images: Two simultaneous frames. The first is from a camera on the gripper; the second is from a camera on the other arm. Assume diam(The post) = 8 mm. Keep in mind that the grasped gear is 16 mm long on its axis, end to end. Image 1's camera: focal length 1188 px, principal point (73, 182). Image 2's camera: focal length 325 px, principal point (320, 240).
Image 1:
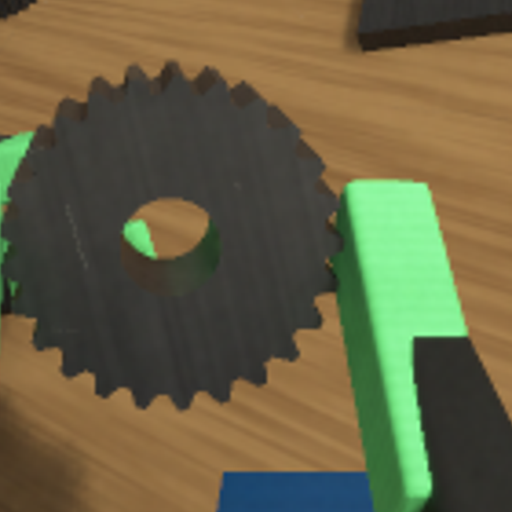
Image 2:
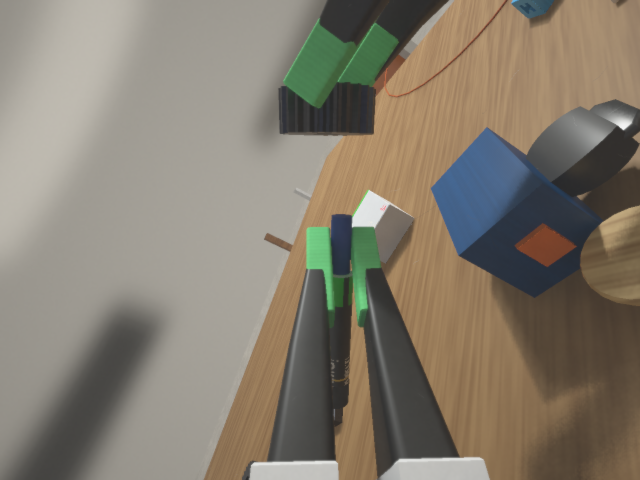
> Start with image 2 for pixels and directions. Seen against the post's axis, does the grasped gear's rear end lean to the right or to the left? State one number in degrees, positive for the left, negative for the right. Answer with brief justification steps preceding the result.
Leading end at (326, 134)
10 mm back along its center line: (326, 106)
If it were straight, that would be at (326, 106)
The difference has a component of 0.2 px to the left
At about 2.65 px/mm, that's 0.2 / 2.65 = 0.1 mm
Its rear end leans asin(0.1 / 10) = 1° that way, so its leading end points to the right
Answer: +1
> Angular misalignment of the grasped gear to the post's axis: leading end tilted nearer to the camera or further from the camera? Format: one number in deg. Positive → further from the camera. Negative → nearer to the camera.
+2
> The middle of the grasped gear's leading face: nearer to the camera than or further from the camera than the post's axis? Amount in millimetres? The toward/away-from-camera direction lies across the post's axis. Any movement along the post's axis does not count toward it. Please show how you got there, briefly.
Image 2: leading end at (326, 134), post at (341, 215)
Image 1: leading end at (164, 214), post at (87, 229)
Let g be the gap along the axis, d the offset away from image 2's camera, and s the offset to the right in image 2
s ≈ -6.7 mm
In image 2 it looks 31.2 mm out along the axis: 0.98 g + 0.18 d = 31.2
In image 1 it looks 9.1 mm across the axis (right is positive): 0.98 d + 0.21 s = 9.1
Solving: g = 29.9 mm, d = 10.7 mm
Answer: Further, 10.7 mm
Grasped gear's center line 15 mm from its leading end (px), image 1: (170, 246)
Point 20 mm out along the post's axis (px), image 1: (87, 266)
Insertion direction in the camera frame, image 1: [0.01, -0.20, 0.98]
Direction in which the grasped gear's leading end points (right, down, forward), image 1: [0.04, -0.20, 0.98]
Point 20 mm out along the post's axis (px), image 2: (343, 161)
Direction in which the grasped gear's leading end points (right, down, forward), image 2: [-0.01, 0.96, 0.27]
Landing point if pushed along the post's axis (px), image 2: (324, 210)
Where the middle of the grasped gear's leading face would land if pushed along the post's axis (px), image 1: (150, 168)
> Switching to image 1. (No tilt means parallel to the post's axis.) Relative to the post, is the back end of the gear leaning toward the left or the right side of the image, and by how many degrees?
Toward the left side, 2 degrees
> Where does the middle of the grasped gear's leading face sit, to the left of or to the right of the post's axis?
Right
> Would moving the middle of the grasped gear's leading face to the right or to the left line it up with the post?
Left
